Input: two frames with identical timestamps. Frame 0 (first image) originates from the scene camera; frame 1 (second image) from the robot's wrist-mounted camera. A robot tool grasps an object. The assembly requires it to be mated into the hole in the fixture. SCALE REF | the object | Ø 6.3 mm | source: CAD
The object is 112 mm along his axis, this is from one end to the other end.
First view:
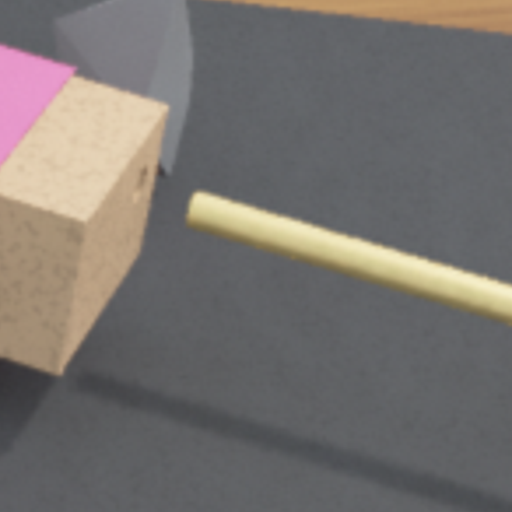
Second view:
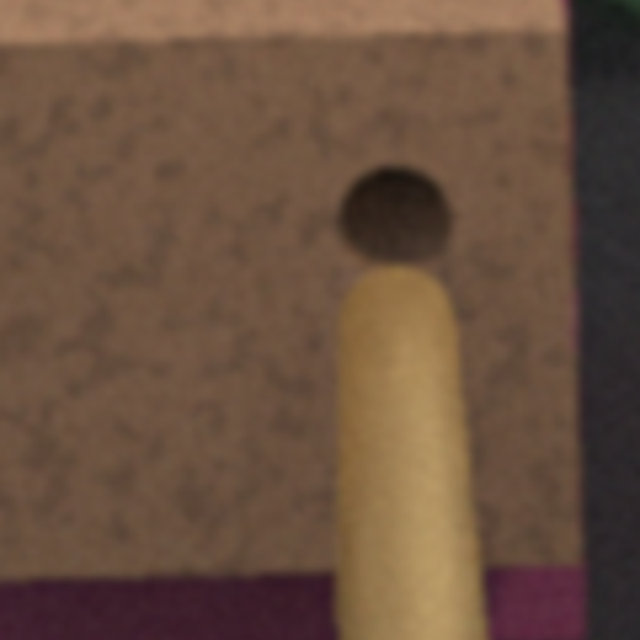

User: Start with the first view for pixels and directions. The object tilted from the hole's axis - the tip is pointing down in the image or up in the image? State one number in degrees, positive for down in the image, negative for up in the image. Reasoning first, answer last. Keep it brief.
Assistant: Tip at [192, 209]
50 mm back along its center line: [465, 292]
If it were straight, that would be at [464, 295]
The difference has a component of 3.5 px up in the image
At about 5.77 px/mm, that's 3.5 / 5.77 = 0.6 mm
Its rear end leans asin(0.6 / 50) = 1° that way, so its tip points down in the image
Answer: 1
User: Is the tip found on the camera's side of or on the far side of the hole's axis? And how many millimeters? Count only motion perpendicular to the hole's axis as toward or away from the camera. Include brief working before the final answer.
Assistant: The first view: tip at [192, 209], hole at [140, 184]
The second view: tip at [396, 325], hole at [395, 222]
Let g be the gap along the axis, d the offset away from the first view's camera, and s the offset downward in the first view
s ≈ 1.4 mm
In the first view it looks 10.0 mm out along the axis: 0.98 g + 0.19 d = 10.0
In the second view it looks 0.2 mm across the axis (right is positive): 0.87 d - 0.49 s = 0.2
Solving: g = 10.0 mm, d = 1.0 mm
Answer: Far side, 1.0 mm
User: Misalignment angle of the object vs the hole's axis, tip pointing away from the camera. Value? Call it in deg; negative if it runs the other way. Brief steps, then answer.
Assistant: If it were straight, the object would be seen about 80° from end-on
It's seen about 82° from end-on
Its rear end leans 82 - 80 = 2° away from the camera, so its tip points towards the camera
Answer: -2
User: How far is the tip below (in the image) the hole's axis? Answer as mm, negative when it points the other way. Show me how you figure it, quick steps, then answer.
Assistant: Tip at [192, 209], hole at [140, 184]
Gap along the axis ≈ 10.0 mm
Pushed straight in, it lands at [138, 192]
Its miss has a component of 8.0 px down in the image
Scale that way ≈ 5.69 px/mm
Offset = 8.0 / 5.69 = 1.4 mm
Answer: 1.4
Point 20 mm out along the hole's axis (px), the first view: [247, 218]
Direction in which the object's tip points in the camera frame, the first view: [-0.95, -0.29, 0.11]
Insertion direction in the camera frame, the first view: [-0.95, -0.30, 0.13]
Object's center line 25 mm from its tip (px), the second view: [408, 559]
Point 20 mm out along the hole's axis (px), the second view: [393, 375]
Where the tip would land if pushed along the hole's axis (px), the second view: [397, 251]
